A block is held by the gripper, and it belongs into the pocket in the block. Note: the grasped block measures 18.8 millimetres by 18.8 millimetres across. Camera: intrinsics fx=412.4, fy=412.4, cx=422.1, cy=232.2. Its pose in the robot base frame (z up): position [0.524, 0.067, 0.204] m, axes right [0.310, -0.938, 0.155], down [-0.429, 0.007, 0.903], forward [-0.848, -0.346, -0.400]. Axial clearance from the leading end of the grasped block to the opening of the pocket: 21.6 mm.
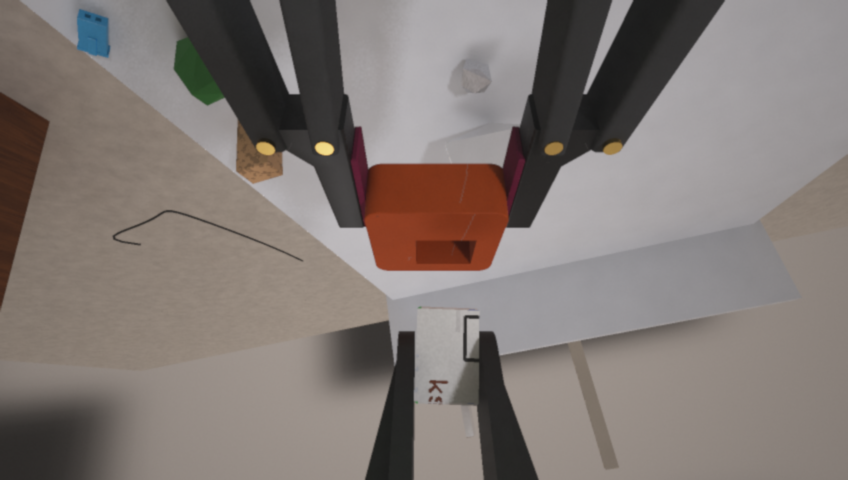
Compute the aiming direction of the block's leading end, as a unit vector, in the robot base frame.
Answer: [0.24, -0.12, -0.96]
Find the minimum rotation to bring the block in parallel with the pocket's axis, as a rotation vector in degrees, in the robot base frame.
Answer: [-2, 14, -2]
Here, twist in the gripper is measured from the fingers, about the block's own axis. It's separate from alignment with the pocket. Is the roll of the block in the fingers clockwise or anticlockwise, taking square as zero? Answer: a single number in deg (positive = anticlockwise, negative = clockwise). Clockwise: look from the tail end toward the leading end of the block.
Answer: 0
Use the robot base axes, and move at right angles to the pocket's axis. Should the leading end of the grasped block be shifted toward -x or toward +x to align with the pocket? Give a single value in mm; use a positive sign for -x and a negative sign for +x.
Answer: +3.7
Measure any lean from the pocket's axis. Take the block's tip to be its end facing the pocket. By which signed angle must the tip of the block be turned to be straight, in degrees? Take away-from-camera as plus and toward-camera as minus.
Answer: +14°
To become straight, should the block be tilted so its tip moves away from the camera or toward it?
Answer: It should be tilted so its tip moves away from the camera.
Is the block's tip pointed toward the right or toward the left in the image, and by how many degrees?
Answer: Toward the right, 3°
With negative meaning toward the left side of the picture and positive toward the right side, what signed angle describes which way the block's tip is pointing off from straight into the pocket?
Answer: +3°
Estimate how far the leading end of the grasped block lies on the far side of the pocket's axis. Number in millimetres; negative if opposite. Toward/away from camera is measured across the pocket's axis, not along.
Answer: -3.8
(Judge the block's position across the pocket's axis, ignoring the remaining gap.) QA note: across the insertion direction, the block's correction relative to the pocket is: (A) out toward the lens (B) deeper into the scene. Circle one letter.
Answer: B
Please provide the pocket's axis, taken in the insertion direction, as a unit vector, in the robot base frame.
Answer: [0.00, -0.16, -0.99]
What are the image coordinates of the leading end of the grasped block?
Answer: [446, 308]
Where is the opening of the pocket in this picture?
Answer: [444, 253]
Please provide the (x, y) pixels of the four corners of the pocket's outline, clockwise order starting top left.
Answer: [415, 240], [476, 240], [470, 264], [416, 264]
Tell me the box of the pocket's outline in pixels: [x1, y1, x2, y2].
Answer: [415, 240, 476, 264]
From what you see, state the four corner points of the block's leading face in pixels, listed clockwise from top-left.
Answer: [419, 306], [476, 308], [470, 310], [420, 308]
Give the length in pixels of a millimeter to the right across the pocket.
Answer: 2.8
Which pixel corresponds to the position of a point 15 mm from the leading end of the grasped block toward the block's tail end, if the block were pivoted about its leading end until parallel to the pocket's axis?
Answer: [448, 355]
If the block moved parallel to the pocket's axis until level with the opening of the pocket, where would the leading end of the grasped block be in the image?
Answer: [445, 248]
